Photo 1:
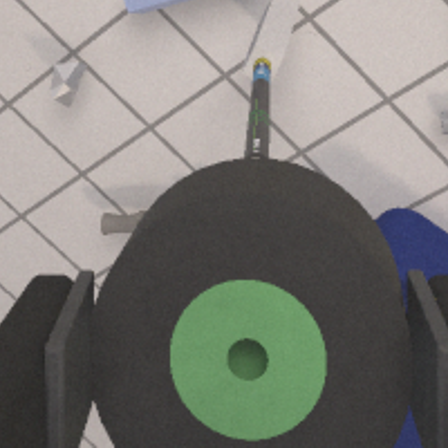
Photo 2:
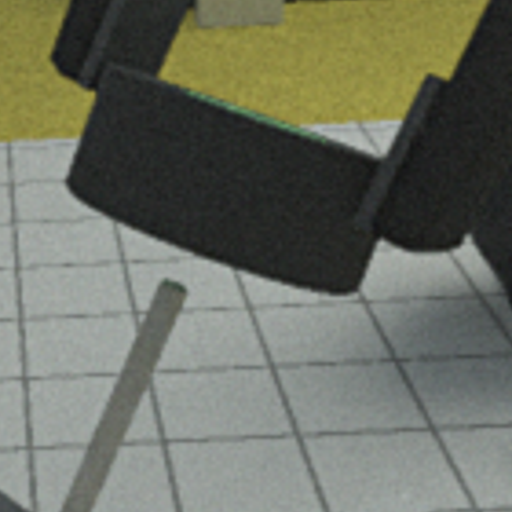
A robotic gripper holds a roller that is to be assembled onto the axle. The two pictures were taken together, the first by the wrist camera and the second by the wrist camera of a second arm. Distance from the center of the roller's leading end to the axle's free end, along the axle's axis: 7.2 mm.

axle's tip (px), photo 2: [175, 284]
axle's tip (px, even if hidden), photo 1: [248, 276]
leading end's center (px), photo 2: [207, 239]
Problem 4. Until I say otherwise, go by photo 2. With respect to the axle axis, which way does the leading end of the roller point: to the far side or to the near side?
near side
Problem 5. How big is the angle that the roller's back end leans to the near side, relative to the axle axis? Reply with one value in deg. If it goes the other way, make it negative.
-3
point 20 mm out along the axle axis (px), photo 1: [244, 345]
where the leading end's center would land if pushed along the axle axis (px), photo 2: [185, 289]
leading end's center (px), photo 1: [258, 298]
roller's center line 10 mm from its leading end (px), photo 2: [235, 166]
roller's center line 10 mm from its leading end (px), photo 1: [252, 332]
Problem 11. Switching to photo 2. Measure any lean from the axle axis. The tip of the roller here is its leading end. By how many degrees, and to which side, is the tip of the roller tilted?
3° to the right
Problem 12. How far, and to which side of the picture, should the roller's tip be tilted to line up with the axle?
3° to the left
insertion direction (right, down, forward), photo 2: [-0.36, 0.90, 0.24]
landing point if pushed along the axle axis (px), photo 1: [259, 276]
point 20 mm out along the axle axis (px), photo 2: [237, 142]
